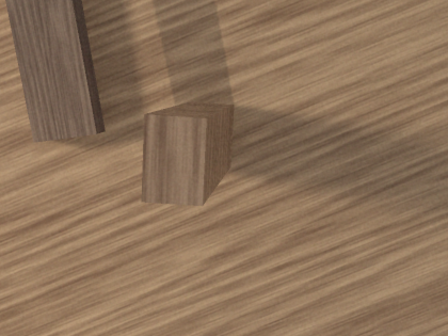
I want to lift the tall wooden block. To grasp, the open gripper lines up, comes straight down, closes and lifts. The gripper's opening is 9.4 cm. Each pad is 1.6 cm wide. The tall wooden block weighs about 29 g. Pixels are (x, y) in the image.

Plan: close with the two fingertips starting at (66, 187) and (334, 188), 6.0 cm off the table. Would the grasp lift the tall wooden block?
Yes
